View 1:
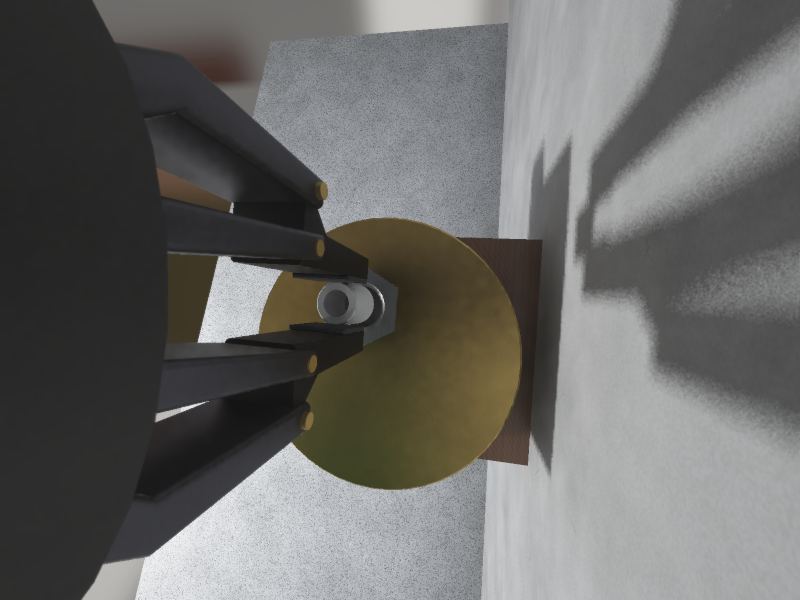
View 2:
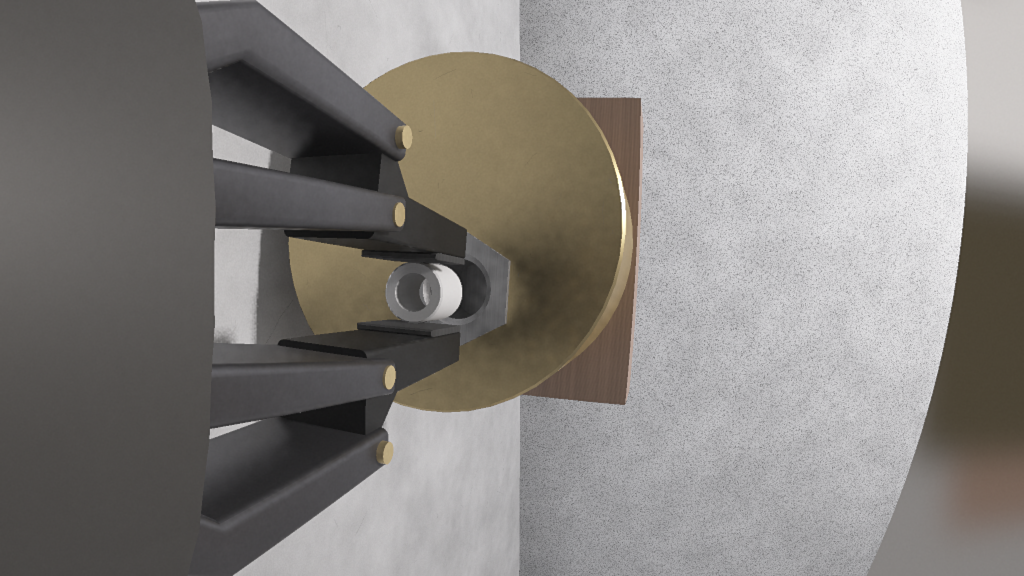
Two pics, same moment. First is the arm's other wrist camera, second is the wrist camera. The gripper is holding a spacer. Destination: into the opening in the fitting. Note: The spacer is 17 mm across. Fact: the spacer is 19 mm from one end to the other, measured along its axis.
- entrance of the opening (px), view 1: [359, 306]
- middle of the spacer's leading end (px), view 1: [355, 304]
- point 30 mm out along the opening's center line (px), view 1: [336, 307]
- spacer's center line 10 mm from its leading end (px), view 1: [345, 303]
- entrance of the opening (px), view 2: [455, 288]
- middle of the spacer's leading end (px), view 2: [435, 292]
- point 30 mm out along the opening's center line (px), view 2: [415, 287]
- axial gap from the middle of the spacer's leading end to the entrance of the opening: 12.3 mm
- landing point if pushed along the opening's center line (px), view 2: [450, 292]
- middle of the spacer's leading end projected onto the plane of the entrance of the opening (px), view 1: [363, 304]

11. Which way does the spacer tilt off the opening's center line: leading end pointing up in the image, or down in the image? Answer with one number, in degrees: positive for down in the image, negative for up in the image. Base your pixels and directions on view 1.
1

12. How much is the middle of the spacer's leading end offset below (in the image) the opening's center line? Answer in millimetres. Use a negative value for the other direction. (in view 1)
-1.2

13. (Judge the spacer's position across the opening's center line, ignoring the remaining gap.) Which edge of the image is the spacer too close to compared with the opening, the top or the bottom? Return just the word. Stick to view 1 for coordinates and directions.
top

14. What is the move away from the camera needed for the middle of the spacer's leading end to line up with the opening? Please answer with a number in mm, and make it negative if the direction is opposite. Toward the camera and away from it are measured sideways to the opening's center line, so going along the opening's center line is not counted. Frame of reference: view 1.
1.9

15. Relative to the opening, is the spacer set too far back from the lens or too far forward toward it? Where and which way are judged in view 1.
Too far forward toward the lens, 1.9 mm.

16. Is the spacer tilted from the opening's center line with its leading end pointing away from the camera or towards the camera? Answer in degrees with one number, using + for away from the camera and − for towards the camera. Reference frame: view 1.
-5

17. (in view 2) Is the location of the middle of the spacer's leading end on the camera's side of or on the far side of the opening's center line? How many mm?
far side, 1.8 mm

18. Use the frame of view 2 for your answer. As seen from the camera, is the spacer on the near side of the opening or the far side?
far

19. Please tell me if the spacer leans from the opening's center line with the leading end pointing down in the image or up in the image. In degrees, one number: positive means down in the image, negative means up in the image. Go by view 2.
-1
